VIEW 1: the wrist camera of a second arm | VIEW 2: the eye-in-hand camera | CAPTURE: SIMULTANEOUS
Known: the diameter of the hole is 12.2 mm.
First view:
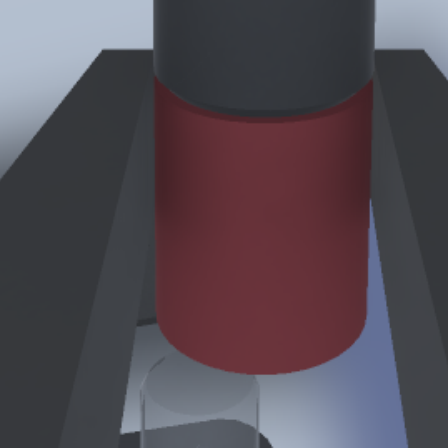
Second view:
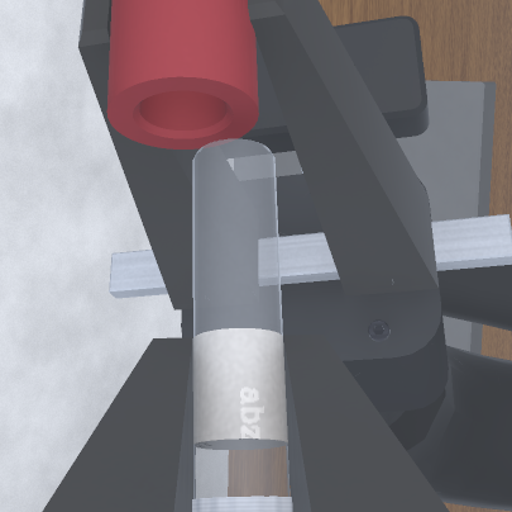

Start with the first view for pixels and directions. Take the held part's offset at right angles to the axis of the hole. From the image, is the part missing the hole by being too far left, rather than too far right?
Yes
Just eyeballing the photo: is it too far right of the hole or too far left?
It's too far left.
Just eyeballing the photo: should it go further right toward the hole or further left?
It should go further right.
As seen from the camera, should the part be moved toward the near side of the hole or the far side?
far
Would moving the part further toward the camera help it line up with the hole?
No
